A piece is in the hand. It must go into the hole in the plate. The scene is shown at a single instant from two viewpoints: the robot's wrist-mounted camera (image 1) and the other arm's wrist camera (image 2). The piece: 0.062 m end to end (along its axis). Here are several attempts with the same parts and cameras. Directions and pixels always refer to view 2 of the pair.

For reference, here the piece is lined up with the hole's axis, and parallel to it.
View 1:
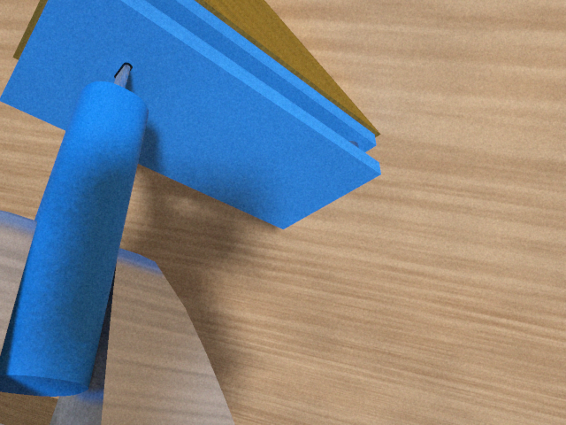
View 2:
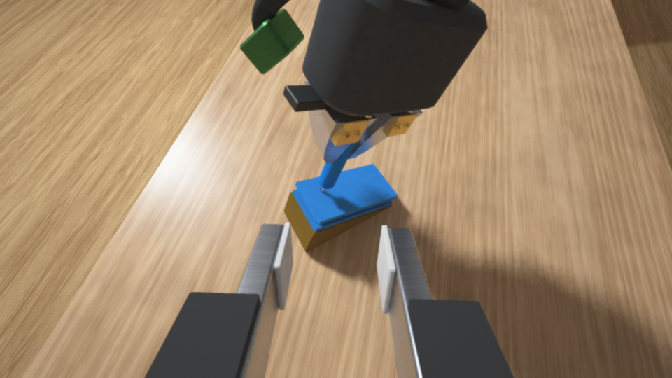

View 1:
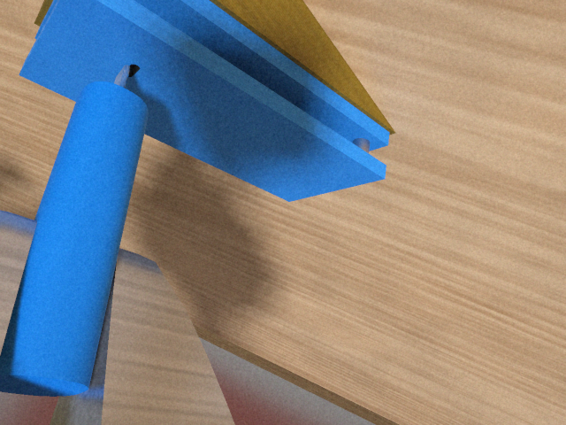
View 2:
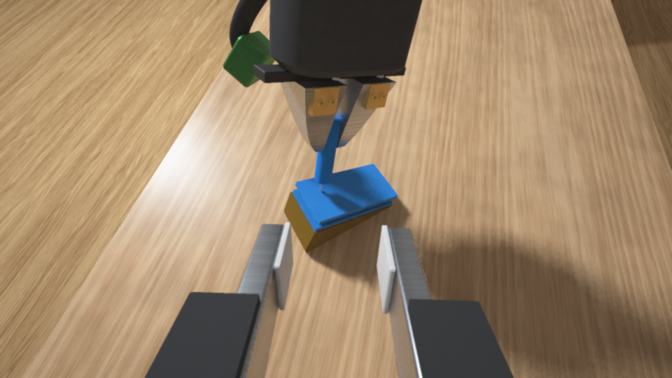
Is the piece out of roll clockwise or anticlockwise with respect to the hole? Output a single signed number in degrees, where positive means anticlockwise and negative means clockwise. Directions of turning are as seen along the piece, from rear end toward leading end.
0

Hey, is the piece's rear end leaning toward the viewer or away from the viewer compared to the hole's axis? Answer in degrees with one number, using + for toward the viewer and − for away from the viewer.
-10

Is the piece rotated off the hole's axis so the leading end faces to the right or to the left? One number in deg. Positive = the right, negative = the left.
+14

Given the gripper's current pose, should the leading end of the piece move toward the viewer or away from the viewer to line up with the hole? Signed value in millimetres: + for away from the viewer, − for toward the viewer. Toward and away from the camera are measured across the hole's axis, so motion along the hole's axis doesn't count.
+1.1
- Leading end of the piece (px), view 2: (321, 190)
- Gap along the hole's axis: 1.4 mm

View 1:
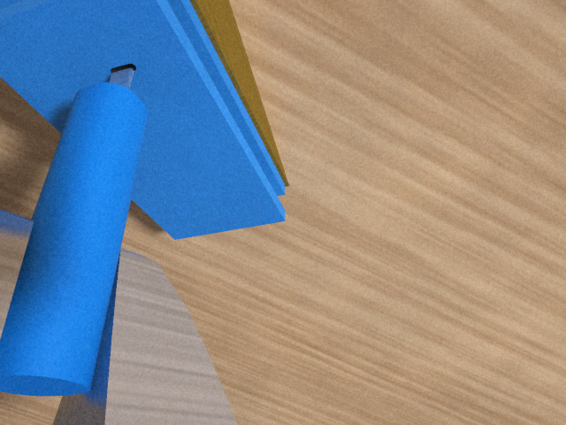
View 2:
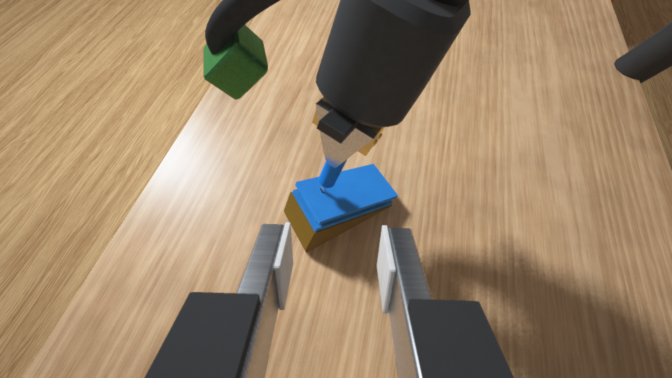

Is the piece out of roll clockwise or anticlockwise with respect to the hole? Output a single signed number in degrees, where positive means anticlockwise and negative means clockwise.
0

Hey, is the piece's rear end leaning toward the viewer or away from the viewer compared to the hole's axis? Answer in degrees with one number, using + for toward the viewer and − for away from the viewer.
0

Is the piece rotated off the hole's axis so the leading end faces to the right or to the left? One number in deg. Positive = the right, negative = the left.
0

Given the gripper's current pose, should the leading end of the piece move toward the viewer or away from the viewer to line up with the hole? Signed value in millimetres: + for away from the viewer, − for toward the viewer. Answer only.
-0.1
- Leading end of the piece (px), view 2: (322, 189)
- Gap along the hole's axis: 1.1 mm

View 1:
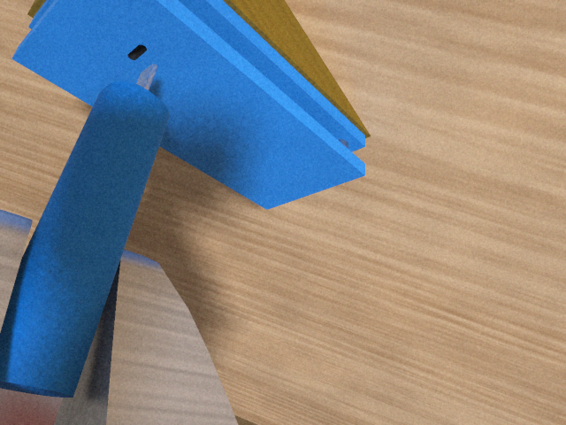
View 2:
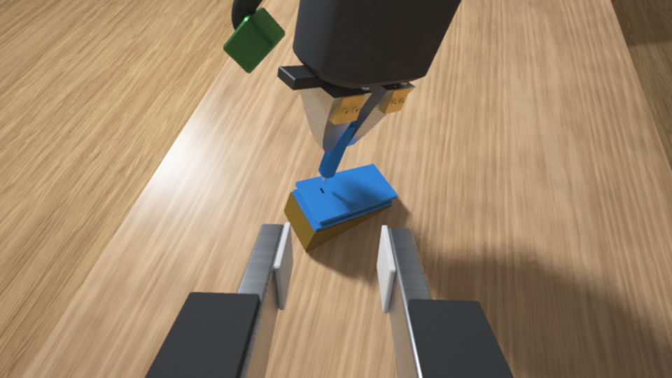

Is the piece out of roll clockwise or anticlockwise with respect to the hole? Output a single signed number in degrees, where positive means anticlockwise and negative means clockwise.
-1

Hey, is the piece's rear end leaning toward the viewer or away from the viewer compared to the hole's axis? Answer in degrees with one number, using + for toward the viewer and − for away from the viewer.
+2

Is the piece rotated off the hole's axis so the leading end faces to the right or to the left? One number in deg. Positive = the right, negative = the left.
+2

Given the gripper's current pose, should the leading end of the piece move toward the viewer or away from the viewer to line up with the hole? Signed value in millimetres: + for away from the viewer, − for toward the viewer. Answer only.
-4.7
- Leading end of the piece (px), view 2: (323, 180)
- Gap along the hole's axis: 7.0 mm
